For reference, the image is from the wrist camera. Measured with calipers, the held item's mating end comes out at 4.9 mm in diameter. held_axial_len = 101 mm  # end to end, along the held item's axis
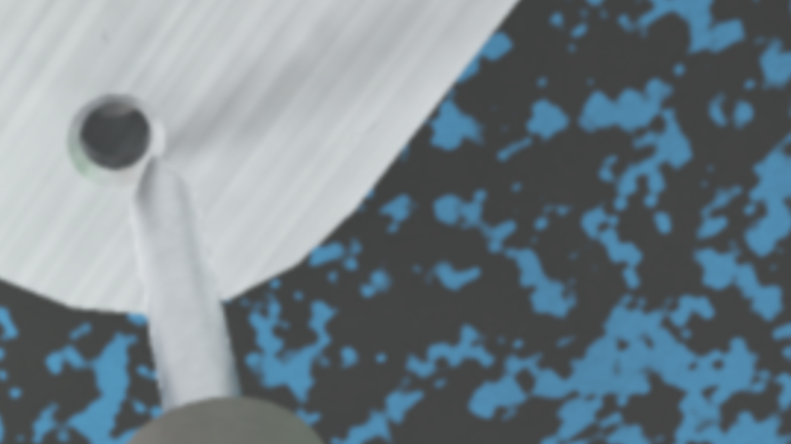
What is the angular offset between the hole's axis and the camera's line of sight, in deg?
21°
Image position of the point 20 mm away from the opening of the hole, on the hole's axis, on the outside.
[123, 256]
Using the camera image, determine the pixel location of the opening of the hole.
[115, 141]
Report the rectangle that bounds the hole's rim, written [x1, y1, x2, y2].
[79, 106, 152, 175]
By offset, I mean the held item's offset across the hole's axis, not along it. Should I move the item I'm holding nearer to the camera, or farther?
I should move it nearer.
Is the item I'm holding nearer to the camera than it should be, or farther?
It's farther than it should be.
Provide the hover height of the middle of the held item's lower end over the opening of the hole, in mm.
0.2 mm
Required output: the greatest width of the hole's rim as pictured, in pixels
72 px
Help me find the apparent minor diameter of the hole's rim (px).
68 px
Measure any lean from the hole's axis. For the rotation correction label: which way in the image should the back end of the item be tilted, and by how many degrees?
Left, 3°
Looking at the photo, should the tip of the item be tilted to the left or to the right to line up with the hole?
To the right.
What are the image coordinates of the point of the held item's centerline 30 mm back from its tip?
[200, 392]
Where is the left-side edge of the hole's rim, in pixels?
[80, 145]
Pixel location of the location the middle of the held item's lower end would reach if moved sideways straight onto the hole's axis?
[115, 142]
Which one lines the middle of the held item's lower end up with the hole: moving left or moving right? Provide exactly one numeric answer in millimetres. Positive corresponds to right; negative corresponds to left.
-2.7
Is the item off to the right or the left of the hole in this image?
The right
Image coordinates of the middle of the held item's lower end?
[154, 158]
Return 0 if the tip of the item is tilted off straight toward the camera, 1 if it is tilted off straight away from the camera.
0
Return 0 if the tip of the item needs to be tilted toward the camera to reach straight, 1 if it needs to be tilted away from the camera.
1
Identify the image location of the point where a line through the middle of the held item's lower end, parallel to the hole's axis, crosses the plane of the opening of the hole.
[154, 157]
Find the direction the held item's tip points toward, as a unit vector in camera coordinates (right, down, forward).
[-0.04, -0.64, 0.77]
